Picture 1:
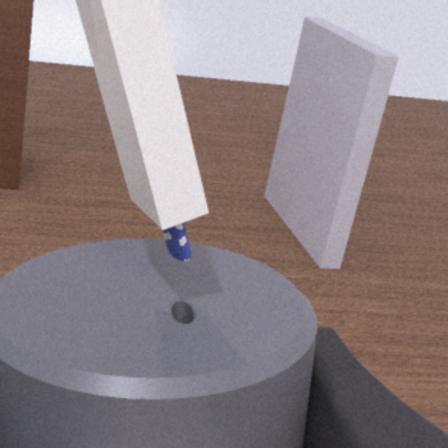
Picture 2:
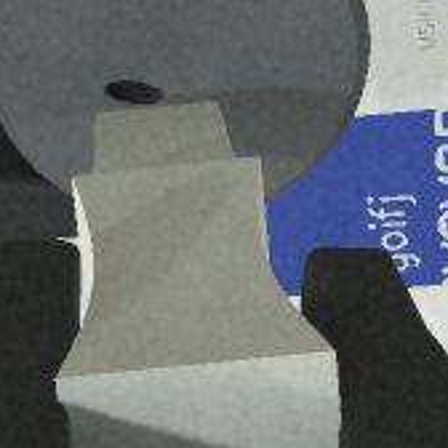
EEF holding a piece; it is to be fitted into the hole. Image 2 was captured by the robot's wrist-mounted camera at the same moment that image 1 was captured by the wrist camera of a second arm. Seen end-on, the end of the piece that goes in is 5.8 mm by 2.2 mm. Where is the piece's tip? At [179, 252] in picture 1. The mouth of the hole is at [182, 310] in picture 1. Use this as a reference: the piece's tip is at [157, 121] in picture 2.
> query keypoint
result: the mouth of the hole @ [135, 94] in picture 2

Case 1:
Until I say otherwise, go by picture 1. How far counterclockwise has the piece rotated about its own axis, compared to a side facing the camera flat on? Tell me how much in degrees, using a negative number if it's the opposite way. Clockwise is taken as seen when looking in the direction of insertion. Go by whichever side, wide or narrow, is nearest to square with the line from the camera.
14
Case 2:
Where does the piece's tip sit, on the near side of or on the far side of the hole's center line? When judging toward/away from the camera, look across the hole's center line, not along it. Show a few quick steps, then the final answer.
Picture 1: tip at [179, 252], hole at [182, 310]
Picture 2: tip at [157, 121], hole at [135, 94]
Let g be the gap along the axis, d the offset away from picture 1's camera, and s the offset to the right in picture 1
s ≈ -0.6 mm
In picture 1 it looks 6.6 mm out along the axis: 0.89 g + 0.45 d = 6.6
In picture 2 it looks 2.2 mm across the axis (right is positive): 0.97 d - 0.25 s = 2.2
Solving: g = 6.3 mm, d = 2.1 mm
=> far side
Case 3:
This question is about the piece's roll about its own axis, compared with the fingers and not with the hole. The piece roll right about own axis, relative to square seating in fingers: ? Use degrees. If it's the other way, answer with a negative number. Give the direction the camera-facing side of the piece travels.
7
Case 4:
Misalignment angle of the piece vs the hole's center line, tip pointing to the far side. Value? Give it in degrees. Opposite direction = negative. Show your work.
If it were straight, the piece would be seen about 67° from end-on
It's seen about 65° from end-on
Its tail end leans 67 - 65 = 2° to the near side, so its tip points to the far side
=> 2
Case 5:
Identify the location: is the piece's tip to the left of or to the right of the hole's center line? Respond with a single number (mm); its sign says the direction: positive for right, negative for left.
-0.6
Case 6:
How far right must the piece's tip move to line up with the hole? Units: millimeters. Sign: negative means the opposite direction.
0.6
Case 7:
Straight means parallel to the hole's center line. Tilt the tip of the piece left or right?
Left
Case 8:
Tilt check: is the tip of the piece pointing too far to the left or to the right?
right
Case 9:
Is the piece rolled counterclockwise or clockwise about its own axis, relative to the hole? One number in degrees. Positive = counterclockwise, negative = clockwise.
15
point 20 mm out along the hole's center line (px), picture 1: [190, 138]
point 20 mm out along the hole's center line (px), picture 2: [134, 188]
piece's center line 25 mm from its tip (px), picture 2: [165, 179]
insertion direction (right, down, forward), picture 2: [0.03, -0.48, 0.87]
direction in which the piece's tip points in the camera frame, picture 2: [0.01, -0.23, 0.97]
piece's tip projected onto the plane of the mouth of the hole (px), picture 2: [156, 93]
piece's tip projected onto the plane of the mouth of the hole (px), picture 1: [177, 302]
